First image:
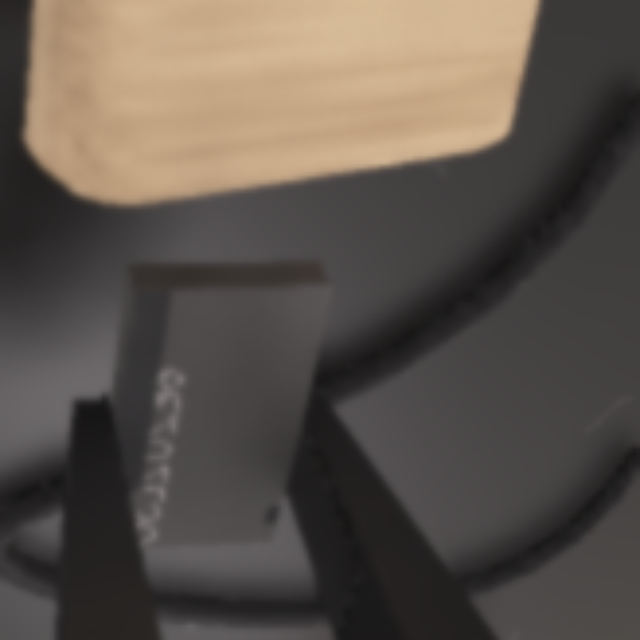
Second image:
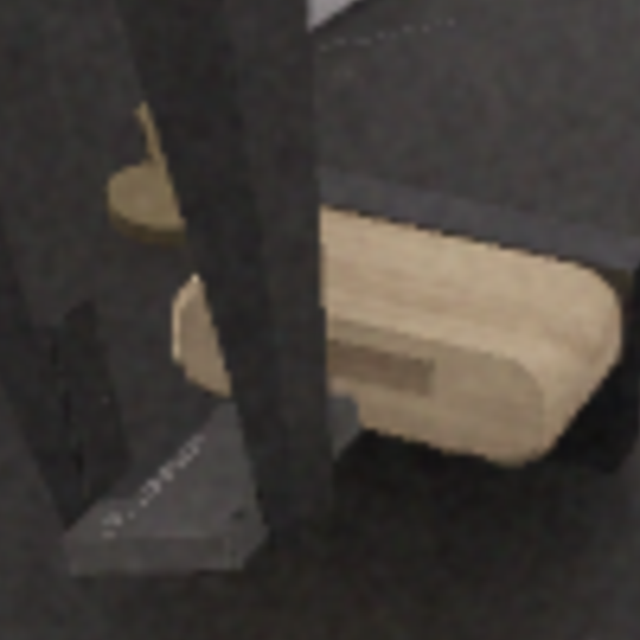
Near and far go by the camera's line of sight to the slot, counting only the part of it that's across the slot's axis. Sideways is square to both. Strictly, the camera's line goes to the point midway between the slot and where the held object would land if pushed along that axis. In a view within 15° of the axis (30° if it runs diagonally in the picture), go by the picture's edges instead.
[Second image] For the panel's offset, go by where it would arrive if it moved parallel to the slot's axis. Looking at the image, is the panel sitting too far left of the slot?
Yes

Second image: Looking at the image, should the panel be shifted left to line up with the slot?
No

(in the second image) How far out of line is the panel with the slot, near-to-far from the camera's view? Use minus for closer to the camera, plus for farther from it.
+2.9 mm

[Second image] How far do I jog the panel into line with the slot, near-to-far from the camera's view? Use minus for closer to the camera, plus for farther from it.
-2.9 mm

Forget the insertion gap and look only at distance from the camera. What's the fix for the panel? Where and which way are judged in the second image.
Move it toward the camera.

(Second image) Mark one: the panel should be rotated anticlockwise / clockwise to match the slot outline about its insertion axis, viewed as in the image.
clockwise

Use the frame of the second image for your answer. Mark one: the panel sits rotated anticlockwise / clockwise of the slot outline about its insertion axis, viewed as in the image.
anticlockwise

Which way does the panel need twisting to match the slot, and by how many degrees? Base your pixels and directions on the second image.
Clockwise, 16.2°
